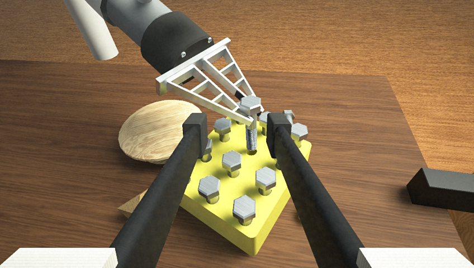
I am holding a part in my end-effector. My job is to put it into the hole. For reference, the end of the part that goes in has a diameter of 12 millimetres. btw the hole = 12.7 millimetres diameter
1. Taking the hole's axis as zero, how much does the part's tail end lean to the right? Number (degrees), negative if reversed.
0
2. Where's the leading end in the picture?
[251, 147]
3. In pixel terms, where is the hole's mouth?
[251, 151]
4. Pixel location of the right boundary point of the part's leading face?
[256, 146]
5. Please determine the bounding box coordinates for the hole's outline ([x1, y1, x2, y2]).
[245, 147, 257, 155]
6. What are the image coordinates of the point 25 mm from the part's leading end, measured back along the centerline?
[251, 131]
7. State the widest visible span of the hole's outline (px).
11
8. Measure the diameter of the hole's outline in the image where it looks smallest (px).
9
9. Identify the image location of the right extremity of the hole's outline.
[257, 151]
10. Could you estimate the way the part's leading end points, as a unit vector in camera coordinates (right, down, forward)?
[0.06, 0.70, 0.72]
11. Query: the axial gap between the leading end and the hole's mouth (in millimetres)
6
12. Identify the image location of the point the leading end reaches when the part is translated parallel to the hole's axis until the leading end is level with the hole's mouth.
[251, 150]
